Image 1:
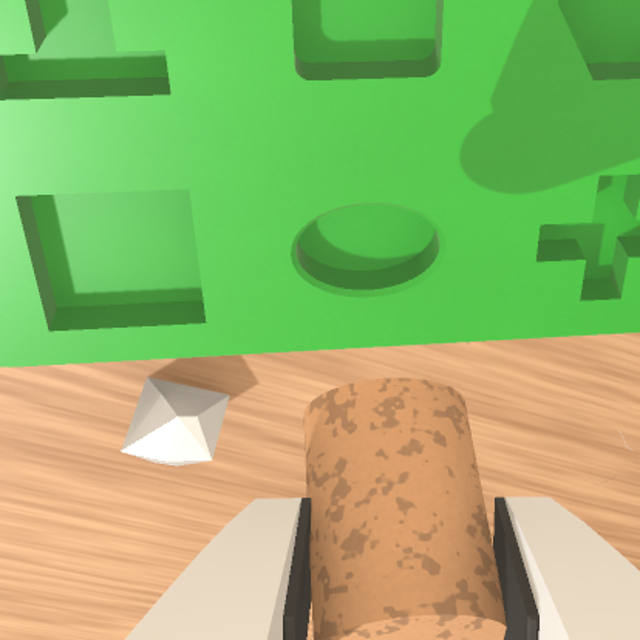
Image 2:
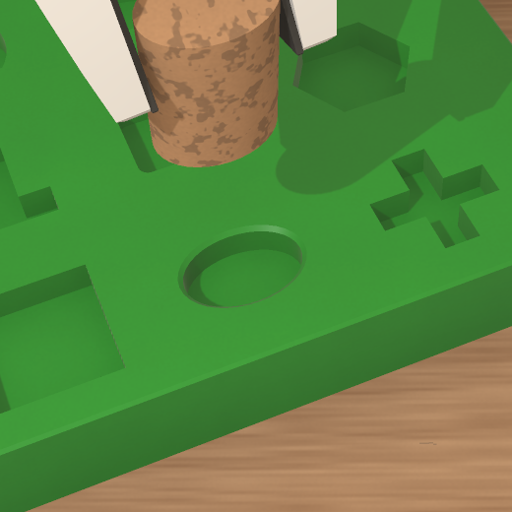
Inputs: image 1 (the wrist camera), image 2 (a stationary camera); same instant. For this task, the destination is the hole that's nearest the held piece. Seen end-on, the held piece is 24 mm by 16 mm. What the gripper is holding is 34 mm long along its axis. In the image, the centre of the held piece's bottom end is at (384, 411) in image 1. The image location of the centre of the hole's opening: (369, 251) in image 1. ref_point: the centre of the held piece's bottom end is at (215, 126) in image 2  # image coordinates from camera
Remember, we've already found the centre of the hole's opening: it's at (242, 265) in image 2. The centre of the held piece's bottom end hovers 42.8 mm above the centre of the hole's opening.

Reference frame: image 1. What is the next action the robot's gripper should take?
Tilt the held piece's rear end 12° to the near side, pivoting on its leading end. Move the held piece 1.1 mm right. Then push it straight in.
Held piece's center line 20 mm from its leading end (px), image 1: (399, 535)
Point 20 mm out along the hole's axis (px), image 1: (378, 316)
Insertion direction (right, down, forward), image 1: [-0.10, -0.56, 0.82]
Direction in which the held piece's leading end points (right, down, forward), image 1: [-0.10, -0.72, 0.69]
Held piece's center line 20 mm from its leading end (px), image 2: (210, 59)
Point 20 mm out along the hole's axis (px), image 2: (233, 204)
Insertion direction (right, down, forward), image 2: [0.05, 0.53, 0.85]
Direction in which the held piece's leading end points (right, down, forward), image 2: [-0.04, 0.36, 0.93]
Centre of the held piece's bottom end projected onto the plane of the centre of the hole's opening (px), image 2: (238, 267)
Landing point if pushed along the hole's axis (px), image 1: (362, 252)
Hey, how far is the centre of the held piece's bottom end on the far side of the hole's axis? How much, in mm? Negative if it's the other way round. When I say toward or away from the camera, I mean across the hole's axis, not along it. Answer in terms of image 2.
-0.5
